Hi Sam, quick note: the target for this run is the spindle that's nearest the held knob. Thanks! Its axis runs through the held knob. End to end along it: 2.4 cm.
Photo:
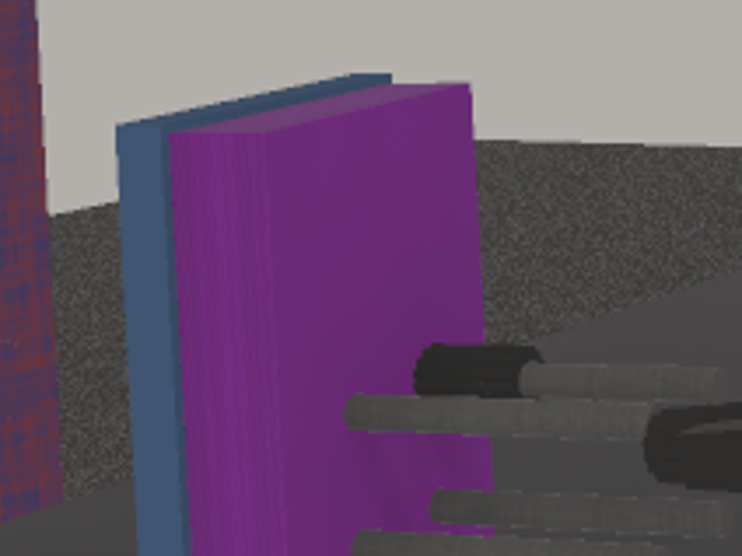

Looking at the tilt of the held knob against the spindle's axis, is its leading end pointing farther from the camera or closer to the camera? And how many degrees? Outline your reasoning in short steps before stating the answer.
If it were straight, the held knob would be seen about 63° from end-on
It's seen about 47° from end-on
Its rear end leans 63 - 47 = 16° closer to the camera, so its leading end points farther from the camera
Answer: 16° farther

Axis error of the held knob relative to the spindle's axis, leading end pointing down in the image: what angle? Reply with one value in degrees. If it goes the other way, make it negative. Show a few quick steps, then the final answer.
Leading end at (668, 446)
10 mm back along its center line: (705, 443)
If it were straight, that would be at (714, 447)
The difference has a component of 4.4 px up in the image
At about 5.31 px/mm, that's 4.4 / 5.31 = 0.8 mm
Its rear end leans asin(0.8 / 10) = 5° that way, so its leading end points down in the image
Answer: 5

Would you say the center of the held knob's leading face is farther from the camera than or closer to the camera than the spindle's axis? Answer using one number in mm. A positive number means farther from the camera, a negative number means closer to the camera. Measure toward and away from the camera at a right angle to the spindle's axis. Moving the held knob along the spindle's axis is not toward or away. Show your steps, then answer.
Leading end at (668, 446), spindle at (656, 422)
Gap along the axis ≈ 2.2 mm
Pushed straight on, it lands at (658, 445)
Its miss has a component of 3.2 px farther from the camera
Scale that way ≈ 2.38 px/mm
Offset = 3.2 / 2.38 = 1.3 mm
Answer: 1.3
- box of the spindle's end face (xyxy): [647, 403, 665, 441]
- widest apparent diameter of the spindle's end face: 38 px
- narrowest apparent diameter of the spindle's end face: 17 px
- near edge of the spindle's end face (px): (647, 421)
